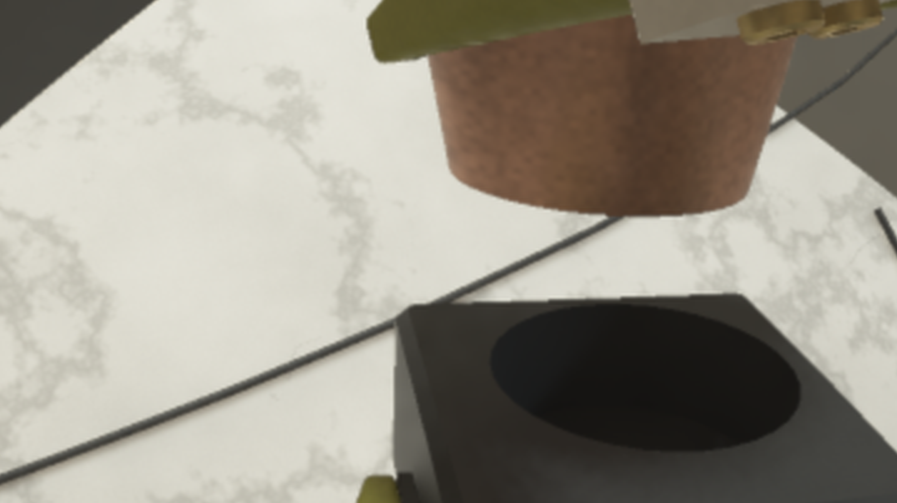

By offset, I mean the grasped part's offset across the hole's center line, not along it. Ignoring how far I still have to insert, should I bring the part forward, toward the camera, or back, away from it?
I should bring it forward.
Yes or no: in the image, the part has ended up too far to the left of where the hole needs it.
Yes
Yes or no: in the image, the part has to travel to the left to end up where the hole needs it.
No
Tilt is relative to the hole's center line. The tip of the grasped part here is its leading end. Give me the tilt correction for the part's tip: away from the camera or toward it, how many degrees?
Away from the camera, 2°
